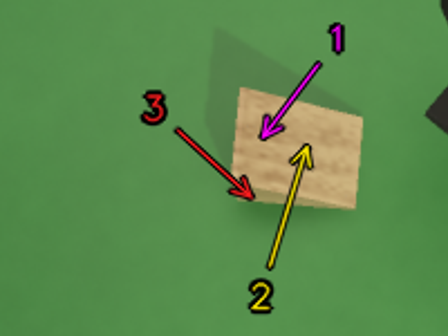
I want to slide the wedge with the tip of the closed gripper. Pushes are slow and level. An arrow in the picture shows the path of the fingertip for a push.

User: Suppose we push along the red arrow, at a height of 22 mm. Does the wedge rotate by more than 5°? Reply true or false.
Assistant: true
